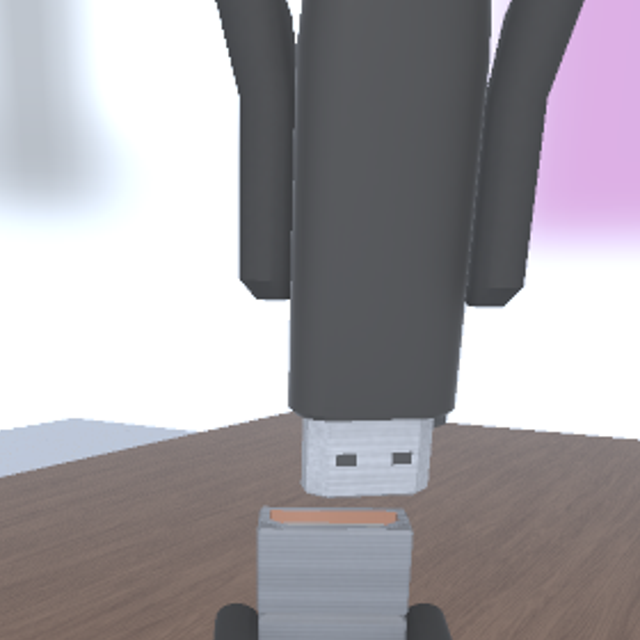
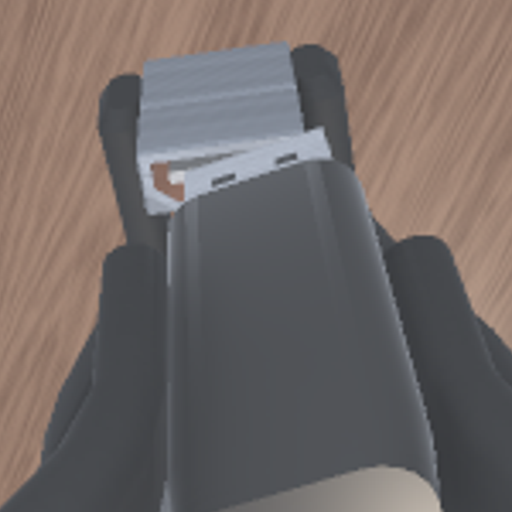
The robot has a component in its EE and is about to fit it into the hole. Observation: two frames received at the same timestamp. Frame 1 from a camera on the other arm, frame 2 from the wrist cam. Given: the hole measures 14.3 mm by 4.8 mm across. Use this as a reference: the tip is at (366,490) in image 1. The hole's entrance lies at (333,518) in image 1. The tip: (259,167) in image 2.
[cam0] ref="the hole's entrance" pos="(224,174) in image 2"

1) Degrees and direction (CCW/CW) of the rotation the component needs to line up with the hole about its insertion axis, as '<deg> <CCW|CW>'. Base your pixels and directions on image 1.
12 CW
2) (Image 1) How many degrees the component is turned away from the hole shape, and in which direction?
12° counterclockwise
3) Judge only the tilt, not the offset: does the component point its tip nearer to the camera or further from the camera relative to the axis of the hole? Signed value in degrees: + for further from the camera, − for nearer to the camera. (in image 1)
0
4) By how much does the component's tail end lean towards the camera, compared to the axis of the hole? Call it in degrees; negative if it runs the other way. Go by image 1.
0
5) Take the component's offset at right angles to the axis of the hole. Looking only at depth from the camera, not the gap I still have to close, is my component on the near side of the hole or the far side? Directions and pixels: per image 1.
It's on the far side.
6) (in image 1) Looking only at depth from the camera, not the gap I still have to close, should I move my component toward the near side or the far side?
Toward the near side.
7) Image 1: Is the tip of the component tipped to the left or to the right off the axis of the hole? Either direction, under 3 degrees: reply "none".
none
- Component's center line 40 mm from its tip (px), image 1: (391,84)
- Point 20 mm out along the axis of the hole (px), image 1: (339,335)
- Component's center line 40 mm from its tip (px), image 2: (296,444)
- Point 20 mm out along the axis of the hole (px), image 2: (230,288)
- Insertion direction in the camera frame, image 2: [-0.01, -0.46, 0.89]
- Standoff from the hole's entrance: 2.7 mm
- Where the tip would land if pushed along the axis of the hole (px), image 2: (258,154)
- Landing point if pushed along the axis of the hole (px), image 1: (365,513)
